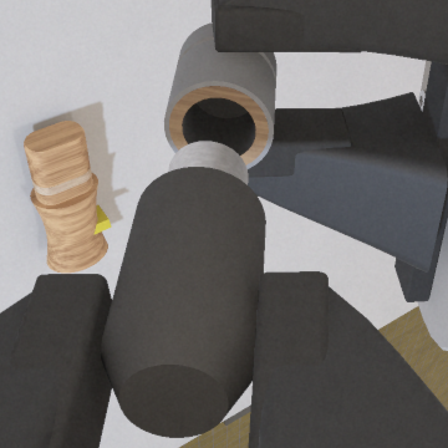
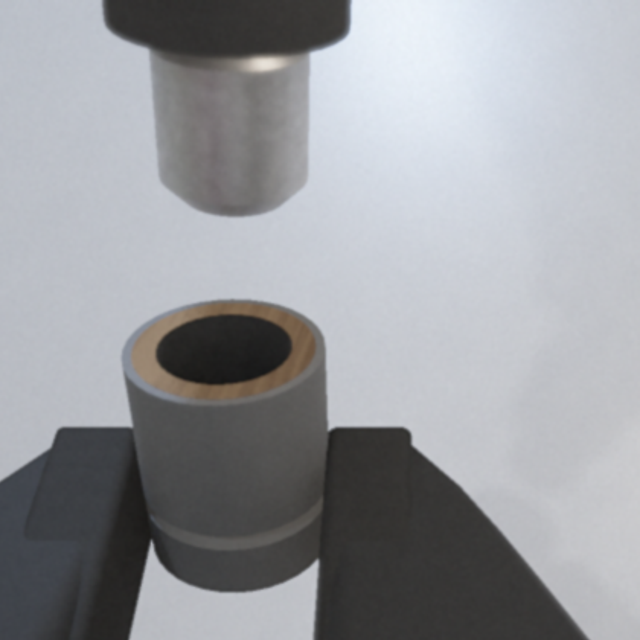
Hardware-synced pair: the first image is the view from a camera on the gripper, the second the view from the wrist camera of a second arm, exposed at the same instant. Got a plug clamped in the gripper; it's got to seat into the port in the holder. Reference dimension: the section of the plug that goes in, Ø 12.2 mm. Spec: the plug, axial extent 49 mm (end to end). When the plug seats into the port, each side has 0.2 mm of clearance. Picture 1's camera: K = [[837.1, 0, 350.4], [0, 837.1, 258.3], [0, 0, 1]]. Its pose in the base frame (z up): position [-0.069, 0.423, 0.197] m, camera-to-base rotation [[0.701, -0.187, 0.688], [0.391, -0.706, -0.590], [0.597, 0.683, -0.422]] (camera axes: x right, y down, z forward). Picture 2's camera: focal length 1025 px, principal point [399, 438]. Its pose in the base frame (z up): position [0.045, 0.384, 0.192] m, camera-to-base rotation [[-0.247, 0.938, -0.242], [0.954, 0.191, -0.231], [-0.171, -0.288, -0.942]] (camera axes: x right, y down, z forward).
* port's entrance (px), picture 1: [219, 129]
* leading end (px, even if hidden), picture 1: [209, 169]
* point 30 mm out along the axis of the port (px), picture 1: [203, 241]
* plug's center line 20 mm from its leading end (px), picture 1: [197, 246]
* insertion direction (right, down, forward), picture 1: [-0.04, -0.65, 0.76]
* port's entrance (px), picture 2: [224, 348]
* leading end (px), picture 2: [234, 195]
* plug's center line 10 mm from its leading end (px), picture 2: [231, 74]
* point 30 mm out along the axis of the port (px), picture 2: [190, 5]
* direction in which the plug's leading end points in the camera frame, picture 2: [-0.07, 0.80, 0.60]
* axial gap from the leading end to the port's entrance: 14.8 mm
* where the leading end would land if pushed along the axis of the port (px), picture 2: [247, 346]
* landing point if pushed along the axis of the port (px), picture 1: [217, 119]

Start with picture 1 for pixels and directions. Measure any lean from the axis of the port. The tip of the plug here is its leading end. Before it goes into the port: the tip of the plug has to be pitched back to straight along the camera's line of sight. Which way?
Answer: Toward the lens

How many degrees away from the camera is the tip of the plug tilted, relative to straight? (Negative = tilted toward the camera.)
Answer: 3°

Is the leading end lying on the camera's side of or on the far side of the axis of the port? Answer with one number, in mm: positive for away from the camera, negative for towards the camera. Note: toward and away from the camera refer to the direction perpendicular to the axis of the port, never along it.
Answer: -2.0

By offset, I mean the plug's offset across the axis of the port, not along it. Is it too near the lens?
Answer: Yes
